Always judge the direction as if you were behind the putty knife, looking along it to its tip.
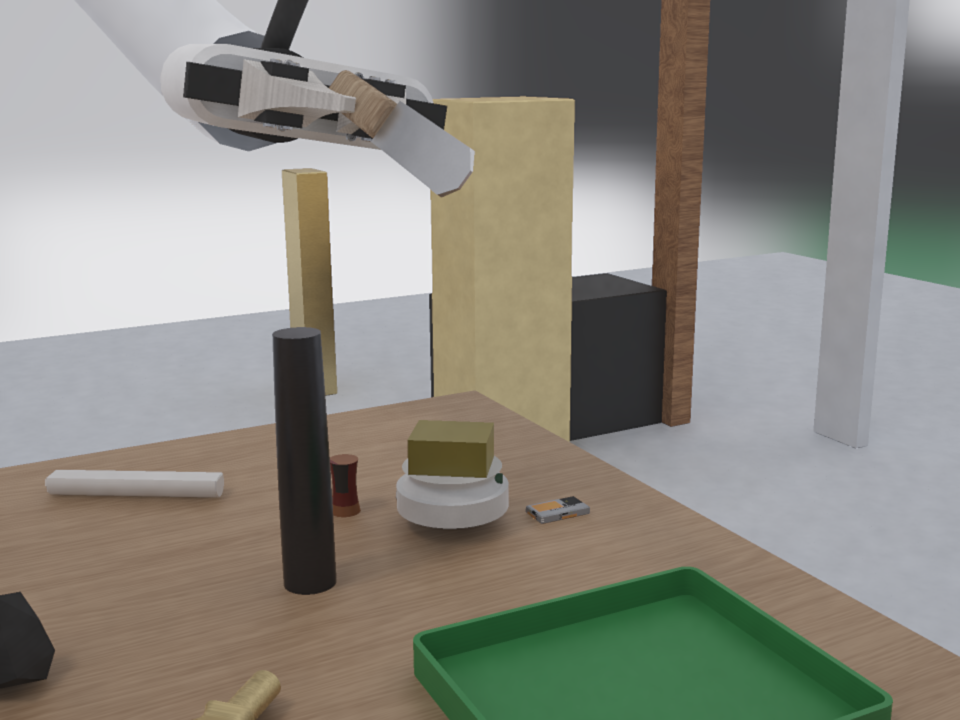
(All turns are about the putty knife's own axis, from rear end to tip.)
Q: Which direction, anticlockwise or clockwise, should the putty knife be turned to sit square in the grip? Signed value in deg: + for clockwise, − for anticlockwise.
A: 25
